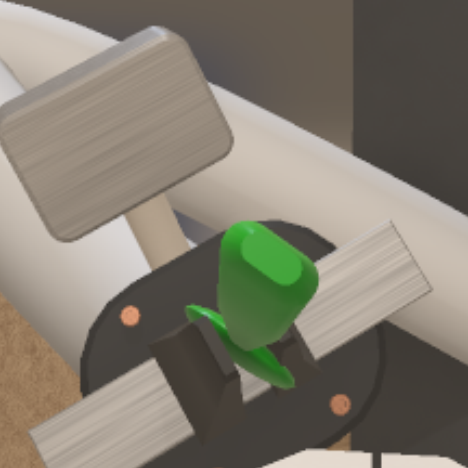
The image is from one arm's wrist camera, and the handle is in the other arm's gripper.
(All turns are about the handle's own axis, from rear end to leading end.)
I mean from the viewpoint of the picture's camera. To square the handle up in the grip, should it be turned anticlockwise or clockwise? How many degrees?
Clockwise, 25 deg
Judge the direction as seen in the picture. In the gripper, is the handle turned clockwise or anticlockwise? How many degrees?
Anticlockwise, 25 deg
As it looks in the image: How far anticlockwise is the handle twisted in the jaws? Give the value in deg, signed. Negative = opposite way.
25
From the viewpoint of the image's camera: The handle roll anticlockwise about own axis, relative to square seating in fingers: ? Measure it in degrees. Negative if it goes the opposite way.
25
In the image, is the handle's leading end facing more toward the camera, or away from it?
Toward
